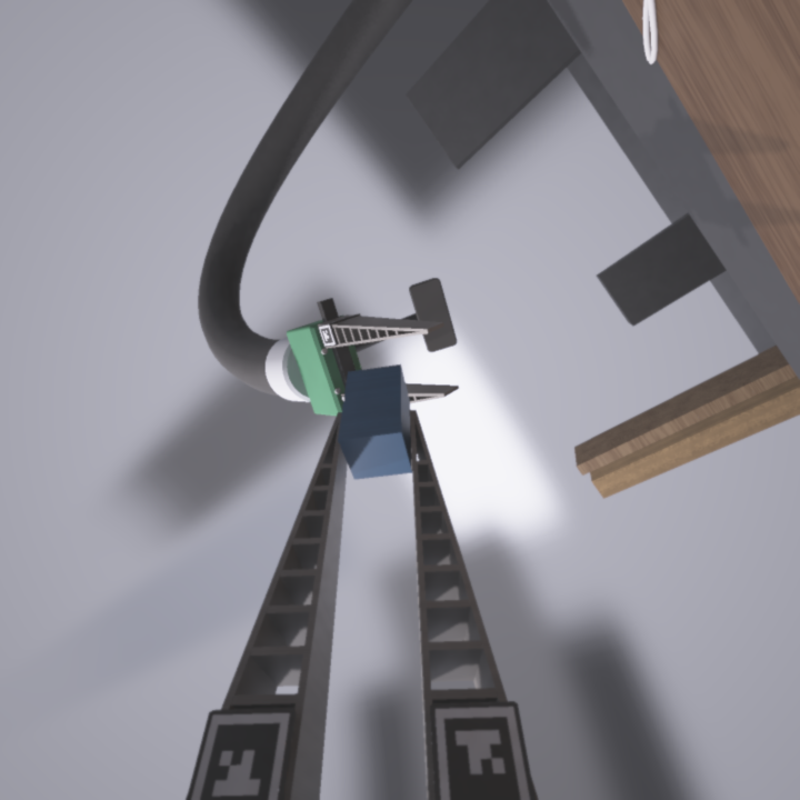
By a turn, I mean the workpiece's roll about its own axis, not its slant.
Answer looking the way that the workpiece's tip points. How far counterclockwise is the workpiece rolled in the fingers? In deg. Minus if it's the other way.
8
